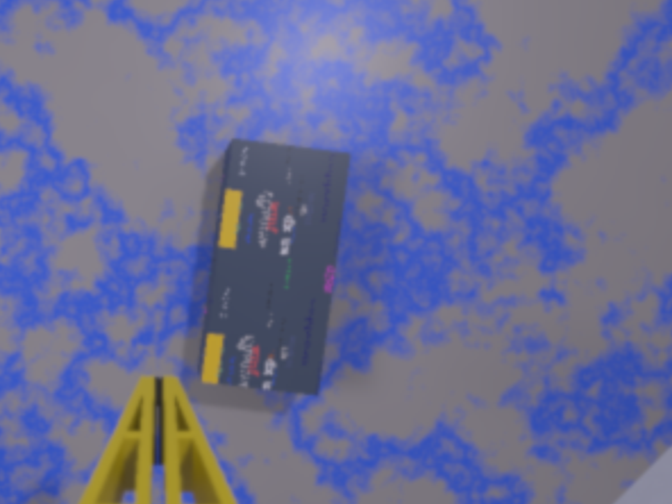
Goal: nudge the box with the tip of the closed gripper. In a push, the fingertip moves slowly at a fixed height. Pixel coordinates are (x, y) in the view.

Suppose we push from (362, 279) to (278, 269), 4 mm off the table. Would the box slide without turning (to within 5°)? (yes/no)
yes

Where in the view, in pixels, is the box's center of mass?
(269, 267)

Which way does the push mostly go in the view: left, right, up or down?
left
